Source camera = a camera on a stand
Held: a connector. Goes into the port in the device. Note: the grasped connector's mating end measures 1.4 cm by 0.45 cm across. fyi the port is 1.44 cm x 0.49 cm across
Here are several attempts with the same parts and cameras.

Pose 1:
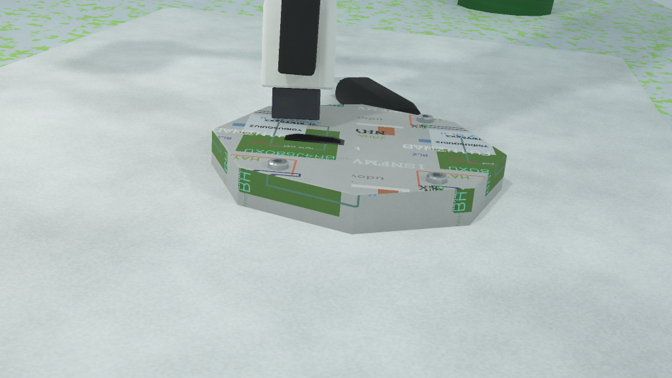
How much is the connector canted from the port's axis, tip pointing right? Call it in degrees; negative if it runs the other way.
1.7
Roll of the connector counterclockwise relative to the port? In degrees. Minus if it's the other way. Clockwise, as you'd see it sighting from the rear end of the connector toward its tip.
-14.6
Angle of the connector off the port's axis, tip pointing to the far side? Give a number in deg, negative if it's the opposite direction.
-13.9
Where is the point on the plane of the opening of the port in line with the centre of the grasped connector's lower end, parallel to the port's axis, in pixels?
(296, 122)

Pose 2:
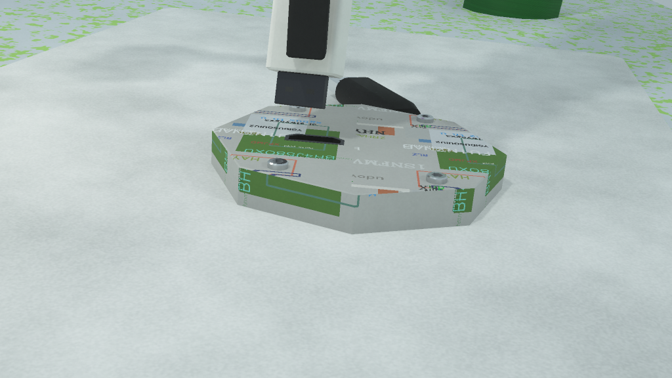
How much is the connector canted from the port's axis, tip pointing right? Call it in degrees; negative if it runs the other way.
-2.7
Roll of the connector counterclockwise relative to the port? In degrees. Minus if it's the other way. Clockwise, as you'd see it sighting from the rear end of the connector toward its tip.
-16.6
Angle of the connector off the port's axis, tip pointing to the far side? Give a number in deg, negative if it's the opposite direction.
-16.5
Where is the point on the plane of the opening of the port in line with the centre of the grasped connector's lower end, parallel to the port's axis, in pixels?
(298, 137)

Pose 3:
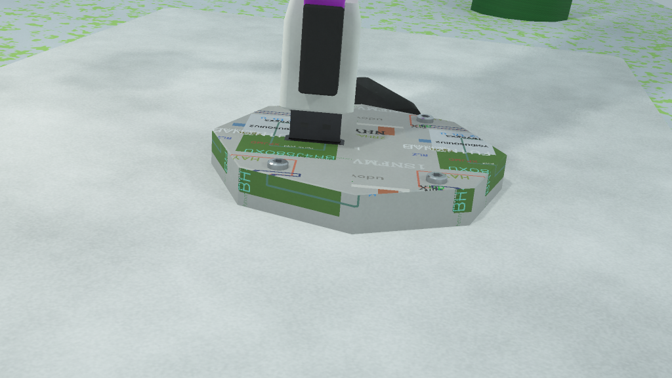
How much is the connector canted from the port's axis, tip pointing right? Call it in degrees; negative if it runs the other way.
0.0
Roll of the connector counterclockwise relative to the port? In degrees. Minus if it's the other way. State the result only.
0.0
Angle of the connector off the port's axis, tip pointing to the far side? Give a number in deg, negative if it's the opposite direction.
0.0
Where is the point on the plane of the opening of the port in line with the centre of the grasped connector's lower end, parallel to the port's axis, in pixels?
(314, 138)

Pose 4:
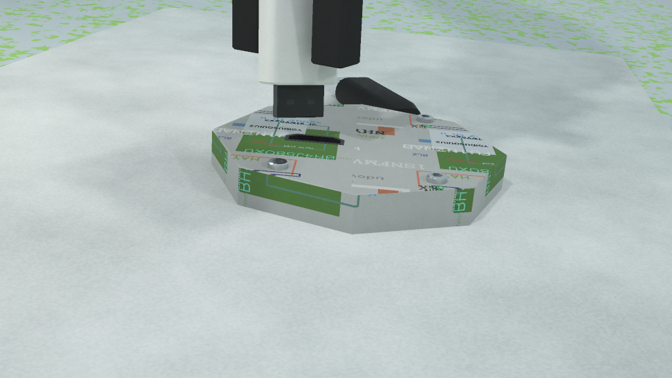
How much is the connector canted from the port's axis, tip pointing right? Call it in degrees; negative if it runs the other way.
2.7
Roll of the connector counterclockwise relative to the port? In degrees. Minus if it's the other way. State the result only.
29.4
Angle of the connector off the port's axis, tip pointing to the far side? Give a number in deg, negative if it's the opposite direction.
-11.2
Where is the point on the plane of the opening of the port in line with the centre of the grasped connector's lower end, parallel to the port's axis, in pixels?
(295, 138)

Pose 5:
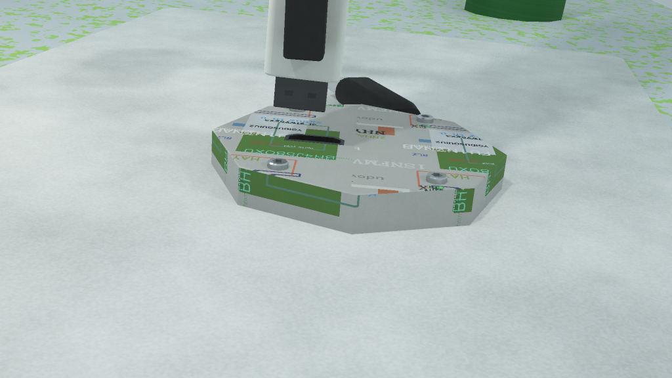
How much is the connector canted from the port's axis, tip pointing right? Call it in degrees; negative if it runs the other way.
-1.6
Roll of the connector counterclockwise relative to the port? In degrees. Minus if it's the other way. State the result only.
0.0
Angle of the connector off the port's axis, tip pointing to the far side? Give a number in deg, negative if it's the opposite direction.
0.1
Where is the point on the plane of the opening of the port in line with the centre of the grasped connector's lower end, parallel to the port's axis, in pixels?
(297, 140)

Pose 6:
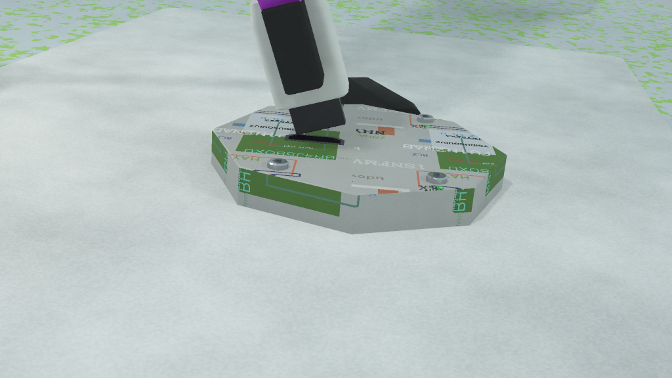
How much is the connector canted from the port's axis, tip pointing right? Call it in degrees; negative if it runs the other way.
18.5
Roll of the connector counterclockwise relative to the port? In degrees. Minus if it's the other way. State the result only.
0.0
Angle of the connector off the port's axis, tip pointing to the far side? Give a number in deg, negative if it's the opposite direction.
6.4
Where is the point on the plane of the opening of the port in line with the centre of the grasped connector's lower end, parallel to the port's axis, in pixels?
(320, 139)

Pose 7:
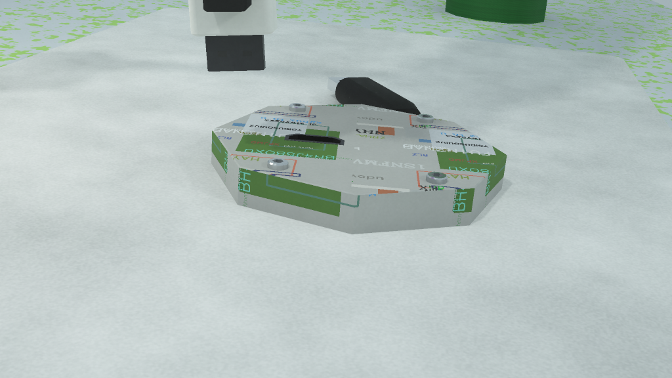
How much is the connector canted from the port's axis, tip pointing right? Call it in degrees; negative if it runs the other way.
6.0
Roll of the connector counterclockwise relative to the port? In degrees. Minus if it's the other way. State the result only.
-0.3
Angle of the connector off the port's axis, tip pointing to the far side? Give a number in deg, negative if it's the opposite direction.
-3.7
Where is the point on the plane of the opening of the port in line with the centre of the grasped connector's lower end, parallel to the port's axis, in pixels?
(234, 154)
